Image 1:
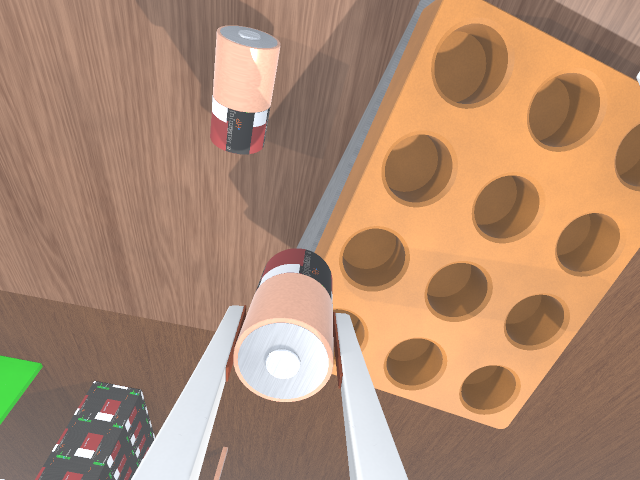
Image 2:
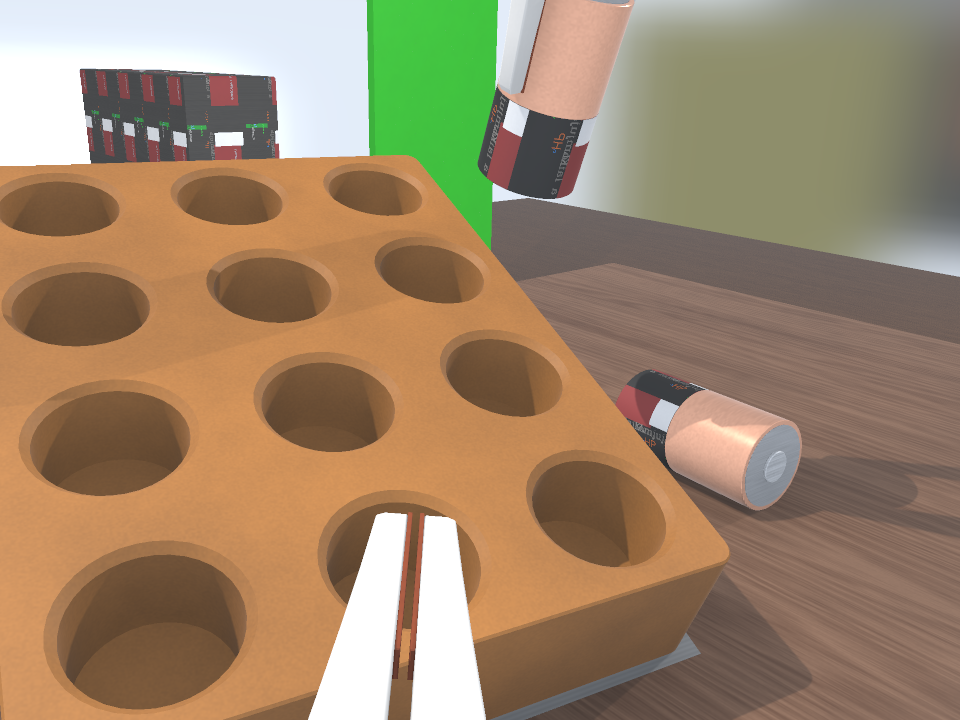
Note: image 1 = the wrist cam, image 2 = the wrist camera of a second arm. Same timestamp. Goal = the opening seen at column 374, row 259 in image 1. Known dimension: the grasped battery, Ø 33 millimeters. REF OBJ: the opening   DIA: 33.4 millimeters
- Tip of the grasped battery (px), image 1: (297, 280)
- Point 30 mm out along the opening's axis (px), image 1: (384, 285)
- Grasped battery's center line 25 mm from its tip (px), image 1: (292, 307)
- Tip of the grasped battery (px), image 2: (525, 175)
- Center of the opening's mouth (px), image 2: (433, 268)
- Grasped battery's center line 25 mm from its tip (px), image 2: (546, 103)
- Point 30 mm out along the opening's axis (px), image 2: (450, 183)
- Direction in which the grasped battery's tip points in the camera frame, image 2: [-0.23, 0.78, 0.58]
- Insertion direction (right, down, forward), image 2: [-0.20, 0.77, 0.61]
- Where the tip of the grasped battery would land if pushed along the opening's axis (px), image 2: (510, 233)
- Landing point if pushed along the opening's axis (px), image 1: (298, 261)
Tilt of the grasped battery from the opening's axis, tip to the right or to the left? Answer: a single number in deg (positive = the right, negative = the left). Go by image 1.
3
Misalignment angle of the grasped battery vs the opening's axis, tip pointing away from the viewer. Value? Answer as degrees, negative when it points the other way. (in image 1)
1
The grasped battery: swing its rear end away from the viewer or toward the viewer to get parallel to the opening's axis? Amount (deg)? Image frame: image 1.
Away, 1 degree
